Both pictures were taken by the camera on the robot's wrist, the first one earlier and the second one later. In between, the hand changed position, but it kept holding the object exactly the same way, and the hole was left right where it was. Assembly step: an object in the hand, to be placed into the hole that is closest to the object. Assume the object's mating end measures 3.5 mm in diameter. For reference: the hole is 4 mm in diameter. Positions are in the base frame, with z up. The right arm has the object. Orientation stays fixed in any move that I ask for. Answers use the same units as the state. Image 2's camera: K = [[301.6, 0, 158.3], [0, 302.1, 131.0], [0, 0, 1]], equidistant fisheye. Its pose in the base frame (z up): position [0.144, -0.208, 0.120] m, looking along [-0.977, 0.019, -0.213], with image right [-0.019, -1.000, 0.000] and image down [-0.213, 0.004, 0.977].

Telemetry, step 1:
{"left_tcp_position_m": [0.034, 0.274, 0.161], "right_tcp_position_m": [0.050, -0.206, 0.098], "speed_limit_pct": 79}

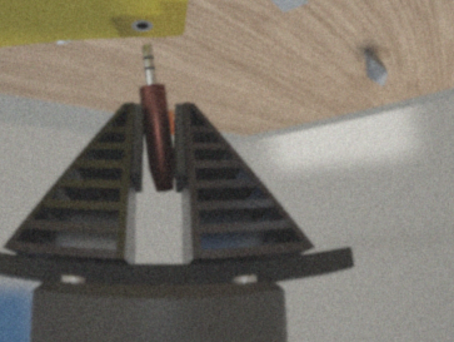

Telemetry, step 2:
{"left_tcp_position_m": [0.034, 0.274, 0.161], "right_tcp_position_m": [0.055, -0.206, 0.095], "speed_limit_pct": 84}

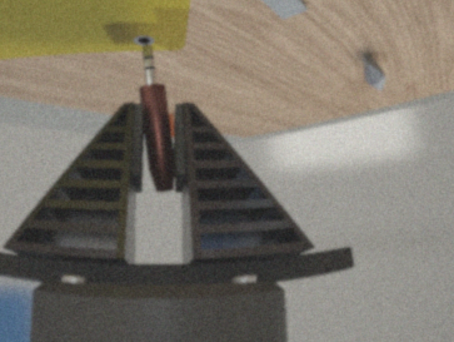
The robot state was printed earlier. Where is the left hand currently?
[0.034, 0.274, 0.161]
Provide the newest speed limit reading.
84%
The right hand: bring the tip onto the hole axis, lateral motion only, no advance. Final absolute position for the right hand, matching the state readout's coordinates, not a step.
[0.055, -0.205, 0.095]
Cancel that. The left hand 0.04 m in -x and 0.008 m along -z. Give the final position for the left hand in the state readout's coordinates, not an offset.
[-0.006, 0.274, 0.153]
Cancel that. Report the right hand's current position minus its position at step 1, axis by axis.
[0.005, 0.000, -0.003]
